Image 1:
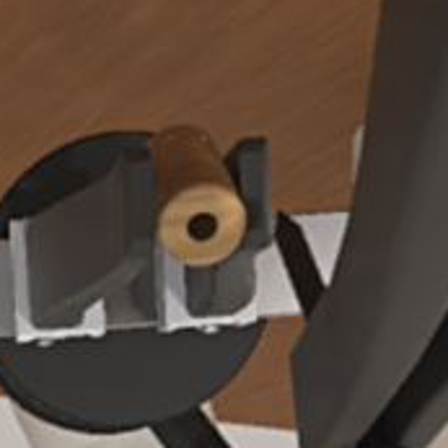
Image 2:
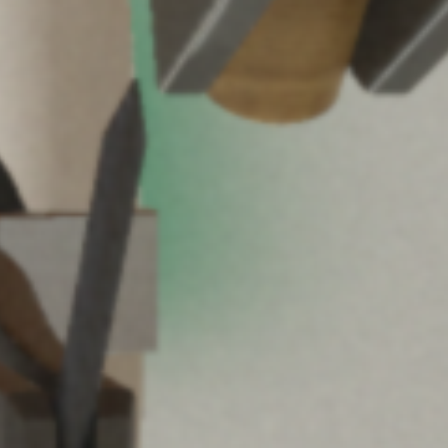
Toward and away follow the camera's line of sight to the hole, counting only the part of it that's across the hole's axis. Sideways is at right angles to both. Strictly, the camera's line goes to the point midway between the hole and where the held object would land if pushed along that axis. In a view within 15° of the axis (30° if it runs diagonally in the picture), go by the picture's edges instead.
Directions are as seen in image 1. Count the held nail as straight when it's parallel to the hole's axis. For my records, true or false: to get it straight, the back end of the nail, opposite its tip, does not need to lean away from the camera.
True
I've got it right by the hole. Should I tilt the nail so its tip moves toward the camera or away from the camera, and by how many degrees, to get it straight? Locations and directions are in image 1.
Tip away from the camera, 9°
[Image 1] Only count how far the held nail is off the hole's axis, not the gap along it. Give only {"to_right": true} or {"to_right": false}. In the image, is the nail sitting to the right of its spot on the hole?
{"to_right": true}
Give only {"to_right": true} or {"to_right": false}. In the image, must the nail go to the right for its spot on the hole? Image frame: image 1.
{"to_right": false}
